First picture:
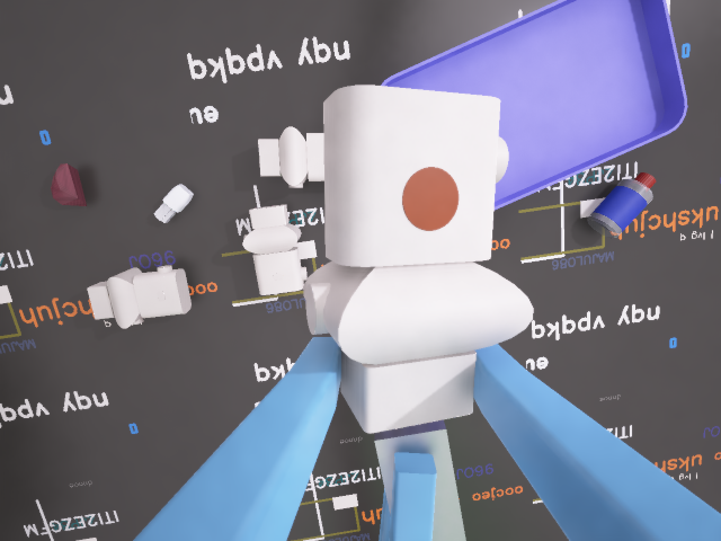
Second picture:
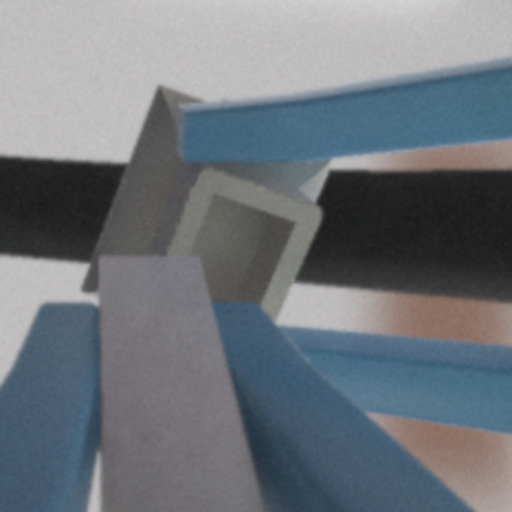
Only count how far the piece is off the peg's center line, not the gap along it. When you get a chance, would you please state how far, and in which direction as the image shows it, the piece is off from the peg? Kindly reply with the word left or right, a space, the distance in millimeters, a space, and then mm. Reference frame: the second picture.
right 14.6 mm
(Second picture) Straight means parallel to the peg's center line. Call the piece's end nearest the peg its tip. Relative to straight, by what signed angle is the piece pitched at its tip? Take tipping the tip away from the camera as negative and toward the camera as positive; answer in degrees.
+11°
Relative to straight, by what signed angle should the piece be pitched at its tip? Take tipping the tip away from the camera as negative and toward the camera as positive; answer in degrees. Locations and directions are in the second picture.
-11°
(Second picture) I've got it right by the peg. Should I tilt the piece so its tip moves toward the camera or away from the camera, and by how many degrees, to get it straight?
Tip away from the camera, 11°
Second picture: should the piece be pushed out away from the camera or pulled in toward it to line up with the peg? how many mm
pulled in toward the camera, 3.7 mm
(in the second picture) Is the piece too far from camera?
Yes
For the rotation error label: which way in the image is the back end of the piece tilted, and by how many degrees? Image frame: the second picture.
Left, 3°
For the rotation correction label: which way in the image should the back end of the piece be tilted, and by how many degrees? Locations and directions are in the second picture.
Right, 3°
